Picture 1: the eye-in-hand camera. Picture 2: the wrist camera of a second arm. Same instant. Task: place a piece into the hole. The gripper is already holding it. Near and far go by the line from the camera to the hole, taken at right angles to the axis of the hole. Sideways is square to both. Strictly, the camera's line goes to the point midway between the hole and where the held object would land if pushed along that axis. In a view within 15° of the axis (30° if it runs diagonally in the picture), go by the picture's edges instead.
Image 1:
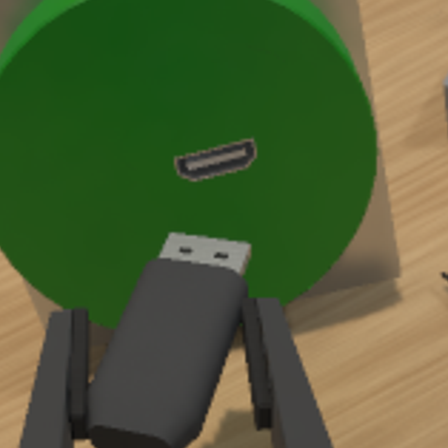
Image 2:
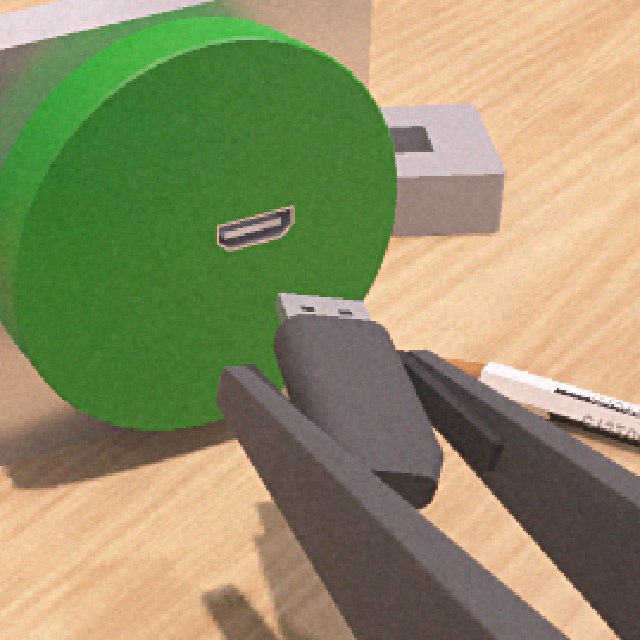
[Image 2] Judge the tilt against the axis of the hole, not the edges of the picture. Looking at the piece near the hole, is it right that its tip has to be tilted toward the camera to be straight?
Yes

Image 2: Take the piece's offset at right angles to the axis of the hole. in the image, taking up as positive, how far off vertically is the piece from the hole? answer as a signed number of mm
-4.0 mm

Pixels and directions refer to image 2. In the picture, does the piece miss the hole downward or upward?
It misses downward in the picture.

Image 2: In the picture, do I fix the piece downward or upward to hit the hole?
Fix it upward in the picture.

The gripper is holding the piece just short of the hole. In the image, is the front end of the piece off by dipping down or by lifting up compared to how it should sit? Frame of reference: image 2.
up

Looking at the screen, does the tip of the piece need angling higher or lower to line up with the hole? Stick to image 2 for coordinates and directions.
Lower

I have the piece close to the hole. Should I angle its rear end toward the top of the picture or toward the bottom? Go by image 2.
Top

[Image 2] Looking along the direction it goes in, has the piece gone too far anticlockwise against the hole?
No

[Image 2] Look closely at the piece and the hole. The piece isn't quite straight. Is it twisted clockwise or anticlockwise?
clockwise

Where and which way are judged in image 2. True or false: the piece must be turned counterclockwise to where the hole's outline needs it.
True
